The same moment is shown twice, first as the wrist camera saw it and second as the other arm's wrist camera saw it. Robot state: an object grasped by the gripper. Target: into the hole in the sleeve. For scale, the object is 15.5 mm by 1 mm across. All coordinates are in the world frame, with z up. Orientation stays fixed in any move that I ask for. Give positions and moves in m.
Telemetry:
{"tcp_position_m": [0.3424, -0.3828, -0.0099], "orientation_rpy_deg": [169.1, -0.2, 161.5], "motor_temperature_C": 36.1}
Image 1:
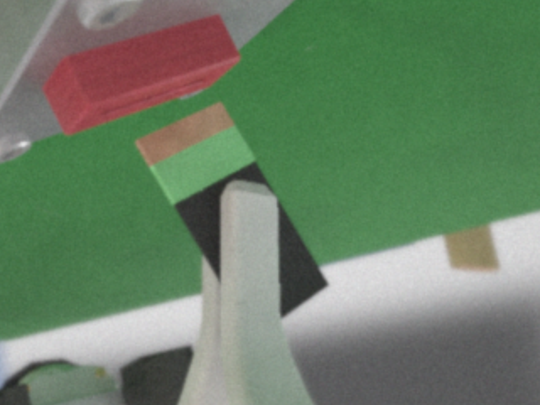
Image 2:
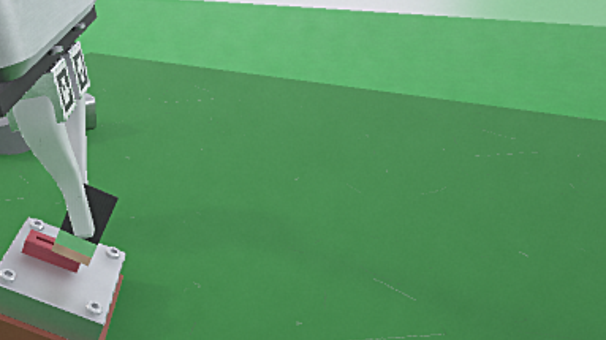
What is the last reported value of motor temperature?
36.1 C
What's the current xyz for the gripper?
[0.3424, -0.3828, -0.0099]
